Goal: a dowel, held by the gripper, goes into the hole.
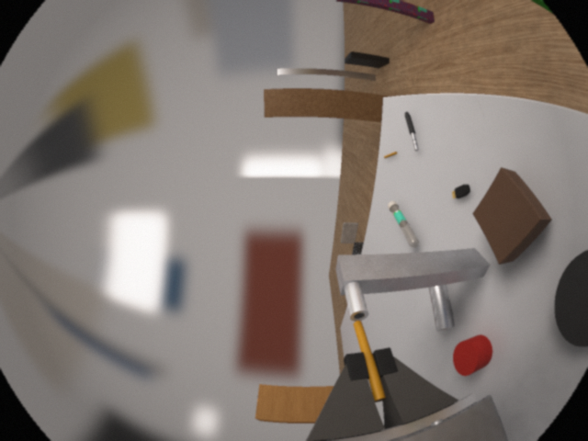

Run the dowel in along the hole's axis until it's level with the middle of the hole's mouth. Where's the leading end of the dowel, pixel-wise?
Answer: (357, 321)
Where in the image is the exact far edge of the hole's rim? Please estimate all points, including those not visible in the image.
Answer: (359, 318)
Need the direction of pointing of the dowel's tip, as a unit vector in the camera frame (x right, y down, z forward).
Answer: [0.00, -0.34, 0.94]
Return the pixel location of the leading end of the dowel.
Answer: (357, 323)
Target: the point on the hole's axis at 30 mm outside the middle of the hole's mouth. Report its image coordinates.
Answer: (368, 361)
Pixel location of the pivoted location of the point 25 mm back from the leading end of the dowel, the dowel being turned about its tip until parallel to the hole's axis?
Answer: (364, 360)
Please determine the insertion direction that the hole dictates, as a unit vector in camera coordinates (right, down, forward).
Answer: [0.03, -0.46, 0.89]
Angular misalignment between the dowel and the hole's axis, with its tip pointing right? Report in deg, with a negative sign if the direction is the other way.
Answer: -4.4
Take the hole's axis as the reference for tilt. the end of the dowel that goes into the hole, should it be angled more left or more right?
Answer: right
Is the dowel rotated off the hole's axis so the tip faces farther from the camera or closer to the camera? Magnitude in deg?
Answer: 6.7° farther
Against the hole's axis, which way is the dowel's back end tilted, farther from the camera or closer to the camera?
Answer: closer
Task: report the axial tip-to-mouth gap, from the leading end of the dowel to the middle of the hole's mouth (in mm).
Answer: 1.6
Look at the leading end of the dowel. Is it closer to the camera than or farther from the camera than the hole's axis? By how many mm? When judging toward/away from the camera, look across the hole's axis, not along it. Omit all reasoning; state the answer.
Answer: 5.2 mm farther
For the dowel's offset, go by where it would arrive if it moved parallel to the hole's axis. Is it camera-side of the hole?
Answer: No.
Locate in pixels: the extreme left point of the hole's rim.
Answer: (354, 317)
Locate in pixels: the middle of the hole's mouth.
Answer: (359, 316)
